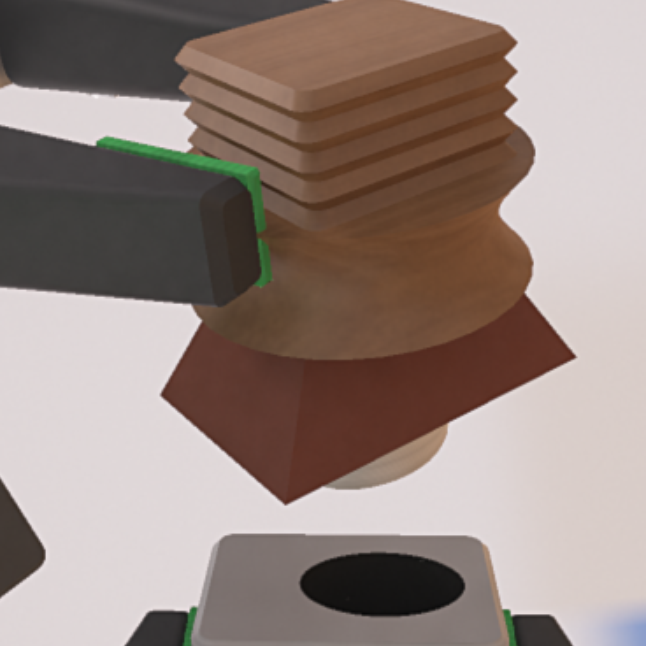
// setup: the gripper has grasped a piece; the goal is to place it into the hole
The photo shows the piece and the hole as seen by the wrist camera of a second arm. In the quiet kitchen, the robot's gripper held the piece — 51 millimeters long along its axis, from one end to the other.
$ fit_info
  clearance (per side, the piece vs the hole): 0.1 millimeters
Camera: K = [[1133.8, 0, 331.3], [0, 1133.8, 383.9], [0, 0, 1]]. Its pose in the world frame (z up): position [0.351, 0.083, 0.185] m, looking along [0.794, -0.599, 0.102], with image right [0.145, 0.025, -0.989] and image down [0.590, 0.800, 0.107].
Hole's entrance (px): (382, 583)
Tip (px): (373, 447)
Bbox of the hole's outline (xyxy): [299, 552, 464, 616]
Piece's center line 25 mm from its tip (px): (359, 266)
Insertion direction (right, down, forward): [0.00, 0.93, 0.36]
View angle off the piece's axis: 53.6°
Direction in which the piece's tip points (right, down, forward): [0.08, 0.83, 0.55]
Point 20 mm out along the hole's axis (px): (384, 435)
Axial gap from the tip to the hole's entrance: 16.4 mm
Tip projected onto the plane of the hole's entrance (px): (371, 563)
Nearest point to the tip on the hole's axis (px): (384, 463)
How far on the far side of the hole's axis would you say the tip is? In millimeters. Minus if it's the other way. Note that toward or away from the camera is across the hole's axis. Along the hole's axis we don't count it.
4.8
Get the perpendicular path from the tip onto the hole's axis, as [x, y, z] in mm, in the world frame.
[-2.4, 4.1, -1.4]
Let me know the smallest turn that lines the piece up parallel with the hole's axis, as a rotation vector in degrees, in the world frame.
[1, -4, 12]
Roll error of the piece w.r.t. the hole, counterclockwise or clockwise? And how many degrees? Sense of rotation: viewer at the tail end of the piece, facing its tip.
Counterclockwise, 36.1°
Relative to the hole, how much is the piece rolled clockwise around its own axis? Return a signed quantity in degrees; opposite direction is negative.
-36.1
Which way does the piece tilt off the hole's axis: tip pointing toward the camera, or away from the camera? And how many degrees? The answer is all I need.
Away, 12.4°
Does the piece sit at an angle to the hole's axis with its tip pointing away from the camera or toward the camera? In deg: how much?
Away, 12.4°
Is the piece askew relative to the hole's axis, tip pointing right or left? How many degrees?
Right, 4.1°
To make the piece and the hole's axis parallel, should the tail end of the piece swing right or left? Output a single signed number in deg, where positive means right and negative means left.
4.1
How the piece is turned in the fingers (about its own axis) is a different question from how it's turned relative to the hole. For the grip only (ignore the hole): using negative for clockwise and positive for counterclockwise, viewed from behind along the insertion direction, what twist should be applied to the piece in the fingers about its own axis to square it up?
18.8°
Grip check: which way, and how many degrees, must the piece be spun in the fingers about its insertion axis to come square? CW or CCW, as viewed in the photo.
CCW 18.8°
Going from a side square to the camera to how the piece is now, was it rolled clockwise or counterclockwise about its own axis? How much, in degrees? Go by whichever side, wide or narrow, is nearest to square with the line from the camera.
Counterclockwise, 34.7°
